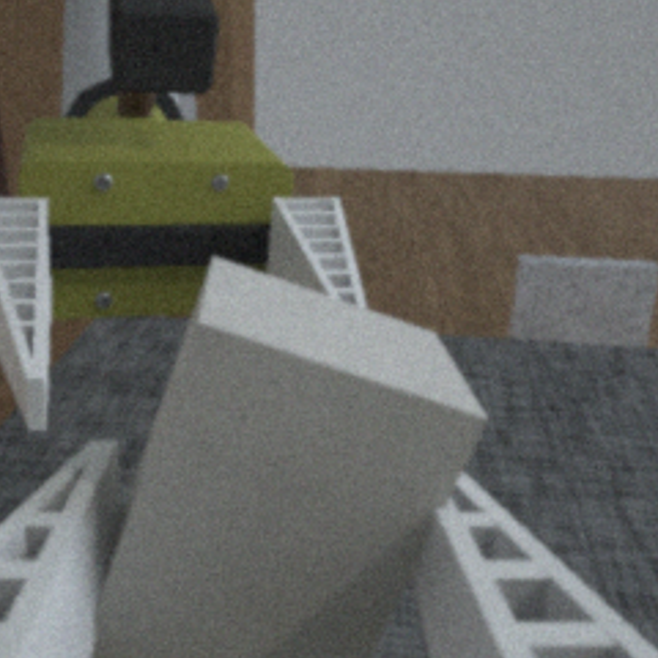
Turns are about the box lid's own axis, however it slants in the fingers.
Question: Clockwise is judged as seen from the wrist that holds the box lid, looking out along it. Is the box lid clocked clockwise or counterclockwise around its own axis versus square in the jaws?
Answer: clockwise

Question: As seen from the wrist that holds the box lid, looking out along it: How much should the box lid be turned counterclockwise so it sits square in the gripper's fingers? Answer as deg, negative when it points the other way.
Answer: 20

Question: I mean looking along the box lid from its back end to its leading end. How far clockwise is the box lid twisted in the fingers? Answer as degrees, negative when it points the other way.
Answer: 20

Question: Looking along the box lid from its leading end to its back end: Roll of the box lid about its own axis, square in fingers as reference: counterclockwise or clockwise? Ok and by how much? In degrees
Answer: 20° counterclockwise
